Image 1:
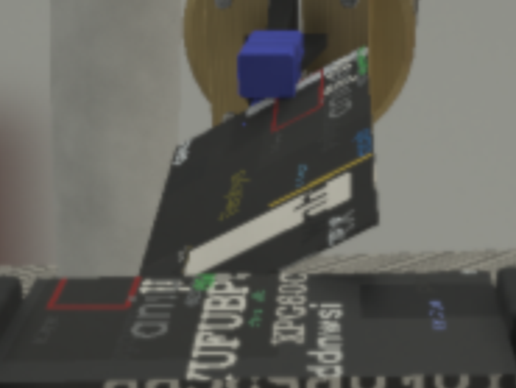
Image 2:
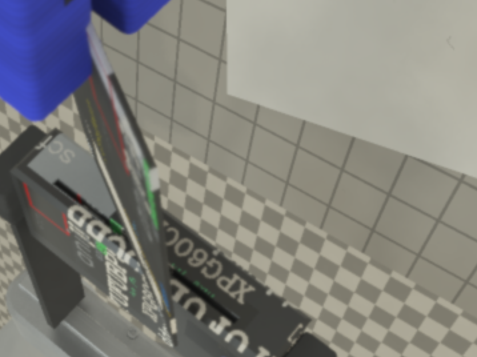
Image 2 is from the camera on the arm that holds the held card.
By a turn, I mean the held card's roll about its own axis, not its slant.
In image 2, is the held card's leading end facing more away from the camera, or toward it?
away
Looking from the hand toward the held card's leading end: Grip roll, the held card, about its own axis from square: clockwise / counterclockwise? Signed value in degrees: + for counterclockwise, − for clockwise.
-28
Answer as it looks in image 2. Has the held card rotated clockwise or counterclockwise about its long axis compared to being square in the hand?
clockwise
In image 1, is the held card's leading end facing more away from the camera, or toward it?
toward
